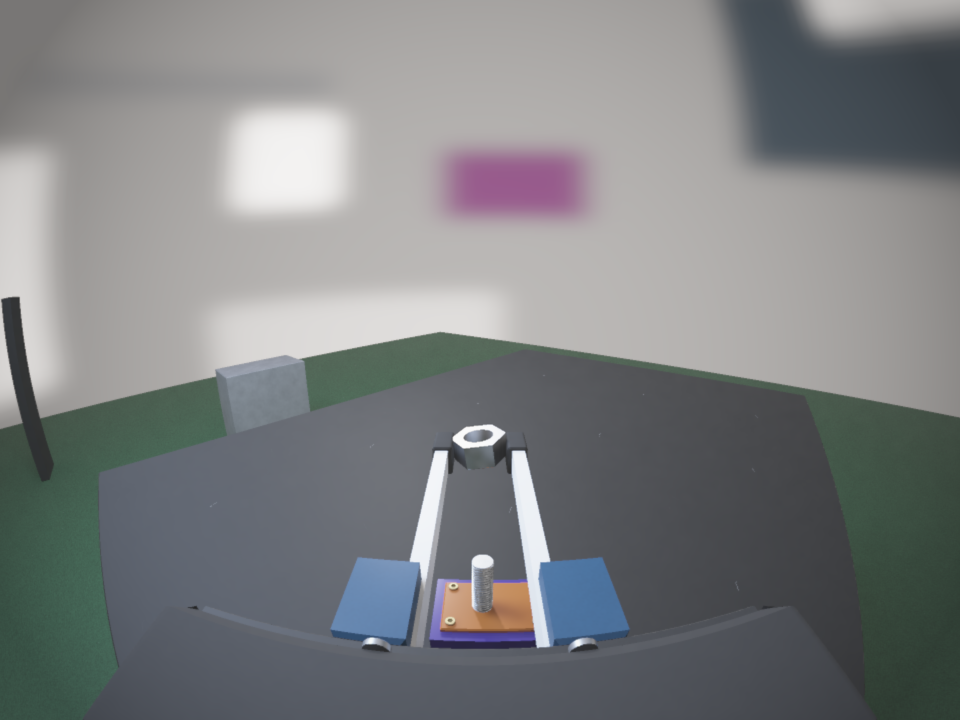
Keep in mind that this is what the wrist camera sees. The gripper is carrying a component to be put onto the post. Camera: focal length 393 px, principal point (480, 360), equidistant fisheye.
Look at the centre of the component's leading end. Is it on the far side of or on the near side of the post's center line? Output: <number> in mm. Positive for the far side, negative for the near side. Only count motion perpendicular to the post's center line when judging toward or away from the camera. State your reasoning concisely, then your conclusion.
Bottom at (481, 457), post at (482, 561)
Gap along the axis ≈ 71.7 mm
Pushed straight on, it lands at (481, 579)
Its miss has a component of 17.9 px to the near side
Scale that way ≈ 1.28 px/mm
Offset = 17.9 / 1.28 = 14.0 mm
Answer: -14.0

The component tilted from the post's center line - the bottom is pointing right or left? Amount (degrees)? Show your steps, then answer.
Bottom at (481, 457)
10 mm back along its center line: (478, 436)
If it were straight, that would be at (481, 435)
The difference has a component of 3.2 px left
At about 2.45 px/mm, that's 3.2 / 2.45 = 1.3 mm
Its top leans asin(1.3 / 10) = 7° that way, so its bottom points right
Answer: Right, 7°

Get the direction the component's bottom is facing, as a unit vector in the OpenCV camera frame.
[0.13, 0.96, 0.24]

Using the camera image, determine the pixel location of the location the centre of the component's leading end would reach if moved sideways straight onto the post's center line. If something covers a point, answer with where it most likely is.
(483, 443)
